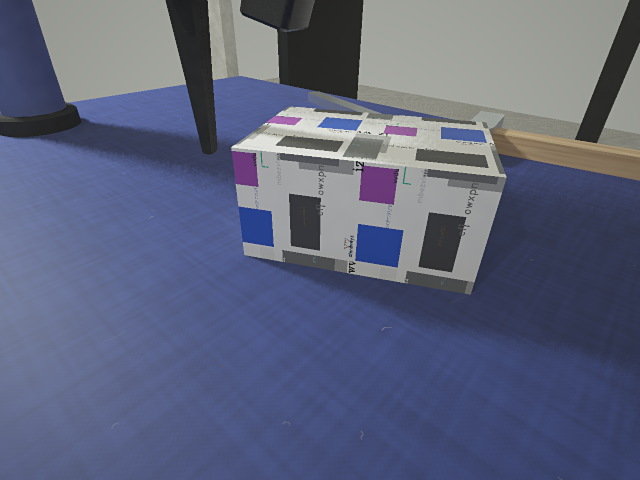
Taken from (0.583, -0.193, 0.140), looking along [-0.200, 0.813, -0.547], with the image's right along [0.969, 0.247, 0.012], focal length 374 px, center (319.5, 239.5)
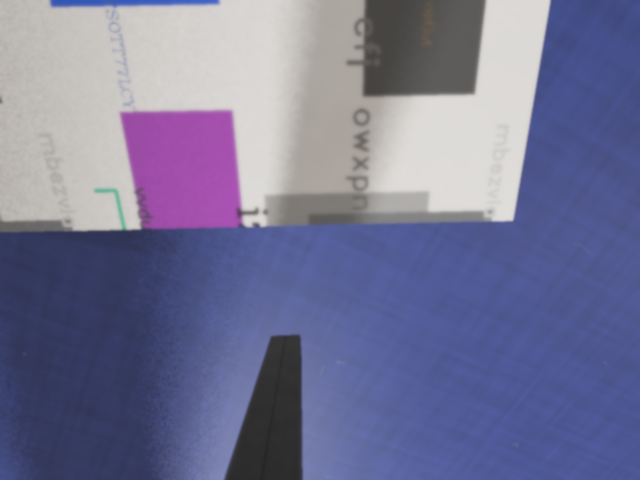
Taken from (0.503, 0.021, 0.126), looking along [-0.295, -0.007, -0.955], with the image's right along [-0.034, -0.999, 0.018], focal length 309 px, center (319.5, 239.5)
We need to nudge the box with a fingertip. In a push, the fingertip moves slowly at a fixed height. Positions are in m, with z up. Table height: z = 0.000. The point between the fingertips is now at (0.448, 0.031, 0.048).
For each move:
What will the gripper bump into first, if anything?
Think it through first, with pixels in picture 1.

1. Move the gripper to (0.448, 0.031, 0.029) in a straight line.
Path of the gripper's tip: (210, 152) to (214, 177)
Height above the table: 0.048 m to 0.029 m
Nothing is in the way.
Answer: Nothing
